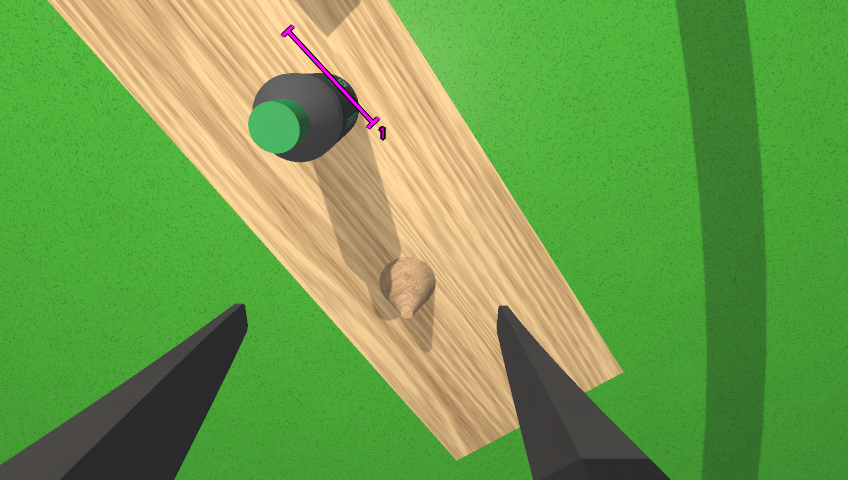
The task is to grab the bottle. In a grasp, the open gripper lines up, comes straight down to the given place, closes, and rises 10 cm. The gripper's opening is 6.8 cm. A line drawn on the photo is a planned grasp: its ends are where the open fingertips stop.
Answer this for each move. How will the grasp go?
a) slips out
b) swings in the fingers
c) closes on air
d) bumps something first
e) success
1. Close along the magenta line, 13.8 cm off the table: c
